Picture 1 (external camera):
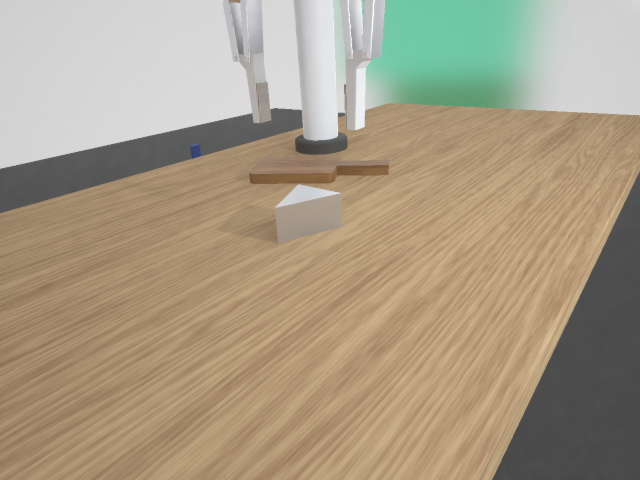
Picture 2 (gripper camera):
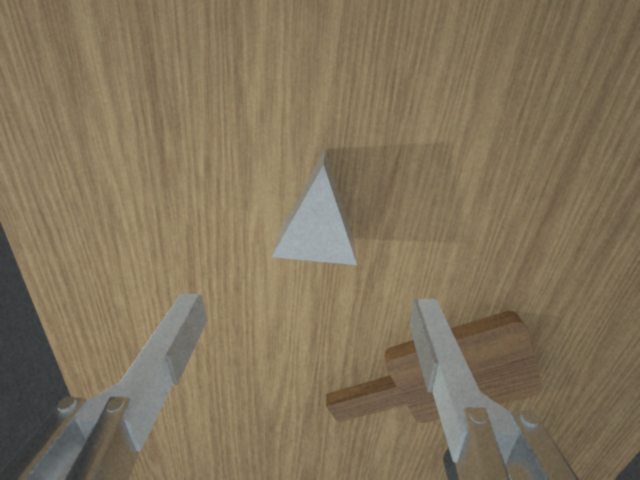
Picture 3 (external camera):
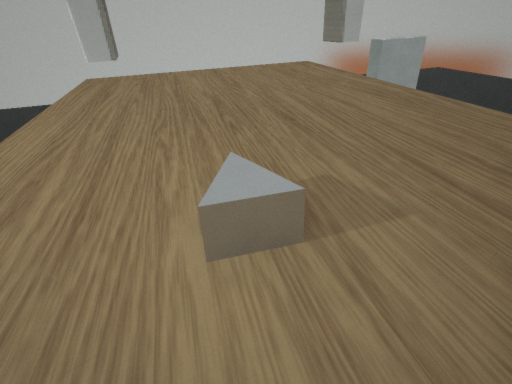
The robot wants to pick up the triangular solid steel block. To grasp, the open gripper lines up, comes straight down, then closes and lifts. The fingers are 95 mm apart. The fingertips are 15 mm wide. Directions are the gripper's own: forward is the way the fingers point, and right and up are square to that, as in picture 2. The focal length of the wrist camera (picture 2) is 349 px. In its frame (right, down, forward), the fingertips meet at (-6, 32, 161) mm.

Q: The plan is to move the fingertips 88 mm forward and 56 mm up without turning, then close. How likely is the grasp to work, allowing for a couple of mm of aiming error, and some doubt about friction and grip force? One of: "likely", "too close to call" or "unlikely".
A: unlikely

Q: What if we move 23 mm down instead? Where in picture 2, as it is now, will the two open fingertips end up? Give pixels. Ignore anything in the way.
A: (212, 343) and (405, 348)

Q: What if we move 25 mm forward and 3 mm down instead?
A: (220, 281) and (401, 284)
